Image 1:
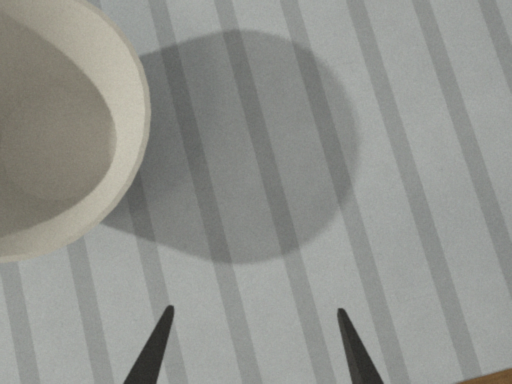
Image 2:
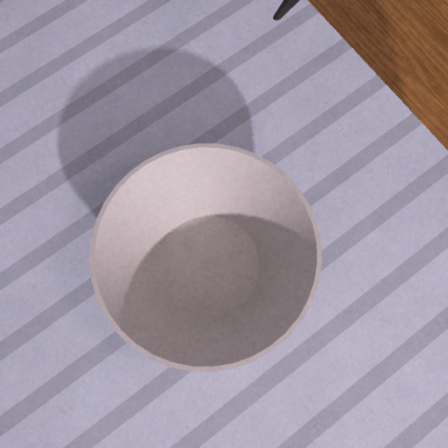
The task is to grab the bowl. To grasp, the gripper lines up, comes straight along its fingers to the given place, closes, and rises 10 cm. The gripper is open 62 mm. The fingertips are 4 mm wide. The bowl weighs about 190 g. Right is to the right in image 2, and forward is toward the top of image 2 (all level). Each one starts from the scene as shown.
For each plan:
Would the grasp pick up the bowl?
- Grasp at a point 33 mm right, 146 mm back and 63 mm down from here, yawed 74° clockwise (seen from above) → No.
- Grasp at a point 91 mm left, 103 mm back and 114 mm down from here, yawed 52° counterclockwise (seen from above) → No.
